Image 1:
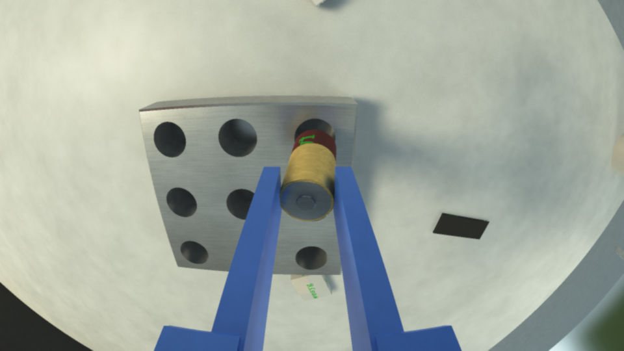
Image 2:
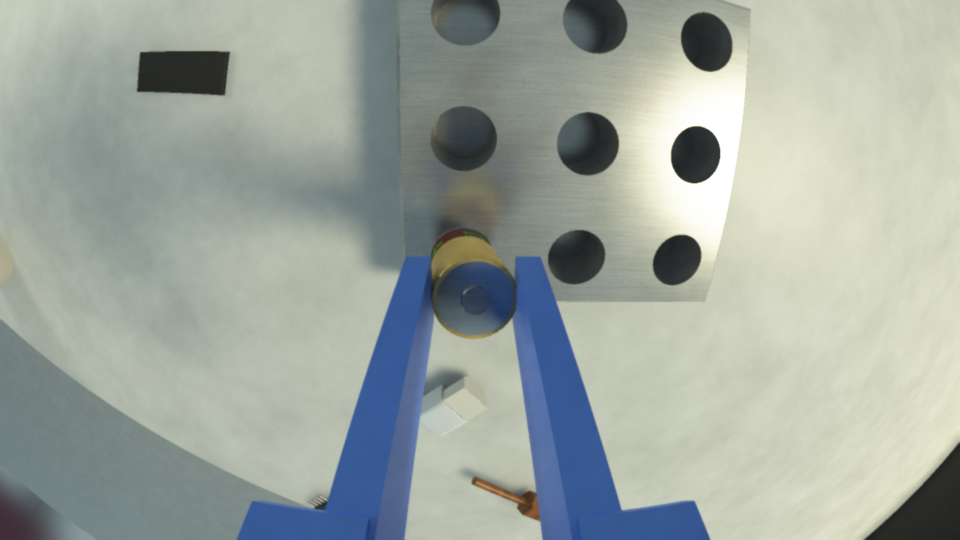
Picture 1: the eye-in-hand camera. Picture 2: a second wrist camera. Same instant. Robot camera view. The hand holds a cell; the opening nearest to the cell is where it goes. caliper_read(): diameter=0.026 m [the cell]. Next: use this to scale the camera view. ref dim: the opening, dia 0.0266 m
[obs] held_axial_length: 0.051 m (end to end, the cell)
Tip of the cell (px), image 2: (462,259)
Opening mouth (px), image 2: (462,255)
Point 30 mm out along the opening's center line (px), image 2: (460,287)
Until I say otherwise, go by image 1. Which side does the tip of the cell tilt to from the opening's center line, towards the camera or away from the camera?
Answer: Towards
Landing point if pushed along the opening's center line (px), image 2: (462,249)
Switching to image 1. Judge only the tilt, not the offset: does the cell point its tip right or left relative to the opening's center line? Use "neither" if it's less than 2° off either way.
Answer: Right
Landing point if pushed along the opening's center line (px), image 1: (314,142)
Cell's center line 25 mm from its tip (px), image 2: (467,276)
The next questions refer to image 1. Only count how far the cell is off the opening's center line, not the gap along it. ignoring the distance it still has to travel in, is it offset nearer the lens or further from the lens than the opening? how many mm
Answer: further from the lens, 2.9 mm
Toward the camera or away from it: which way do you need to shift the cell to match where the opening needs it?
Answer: Toward
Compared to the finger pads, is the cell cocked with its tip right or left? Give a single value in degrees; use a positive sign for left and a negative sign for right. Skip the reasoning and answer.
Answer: -6
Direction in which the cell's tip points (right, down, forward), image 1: [0.10, -0.59, 0.80]
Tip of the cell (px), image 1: (315,148)
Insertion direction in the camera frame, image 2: [-0.01, -0.44, 0.90]
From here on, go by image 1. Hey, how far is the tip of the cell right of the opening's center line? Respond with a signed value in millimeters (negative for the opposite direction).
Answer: -0.3
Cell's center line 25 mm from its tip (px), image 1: (311,171)
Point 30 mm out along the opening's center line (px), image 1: (316,155)
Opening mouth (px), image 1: (314,138)
